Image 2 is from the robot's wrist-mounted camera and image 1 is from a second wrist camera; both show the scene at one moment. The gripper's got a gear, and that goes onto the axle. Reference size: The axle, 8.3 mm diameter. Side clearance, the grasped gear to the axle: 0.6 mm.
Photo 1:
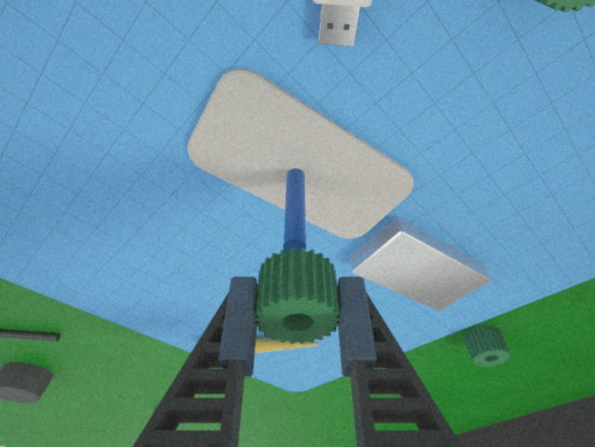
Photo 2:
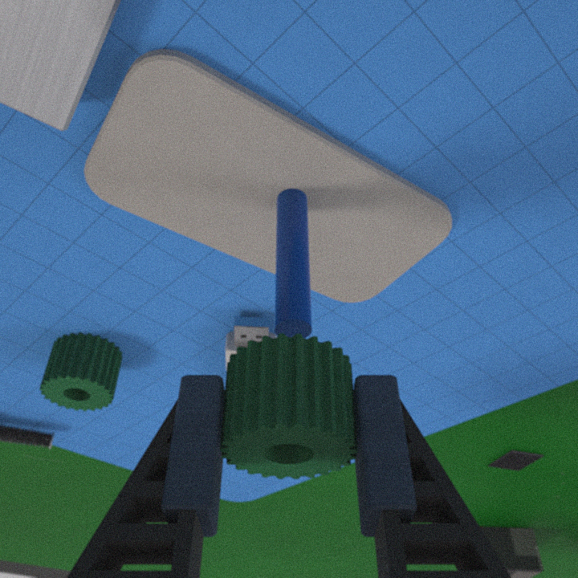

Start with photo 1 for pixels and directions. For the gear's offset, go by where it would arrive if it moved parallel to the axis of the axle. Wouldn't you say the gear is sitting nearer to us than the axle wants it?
No
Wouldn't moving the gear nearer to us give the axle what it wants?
Yes
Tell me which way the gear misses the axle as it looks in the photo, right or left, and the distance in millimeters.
Right, 0.9 millimeters
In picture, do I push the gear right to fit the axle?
No
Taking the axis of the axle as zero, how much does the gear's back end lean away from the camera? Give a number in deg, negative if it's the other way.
-1
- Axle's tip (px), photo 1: (294, 247)
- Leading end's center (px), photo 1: (297, 273)
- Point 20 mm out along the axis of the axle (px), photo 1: (294, 293)
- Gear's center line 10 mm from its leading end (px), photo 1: (297, 298)
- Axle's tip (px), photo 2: (293, 330)
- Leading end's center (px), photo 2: (289, 368)
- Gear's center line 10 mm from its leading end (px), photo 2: (289, 412)
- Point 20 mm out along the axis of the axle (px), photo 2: (294, 412)
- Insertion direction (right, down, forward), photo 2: [0.00, -0.77, 0.64]
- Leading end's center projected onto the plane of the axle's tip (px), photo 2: (289, 326)
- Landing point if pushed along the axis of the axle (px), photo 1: (297, 250)
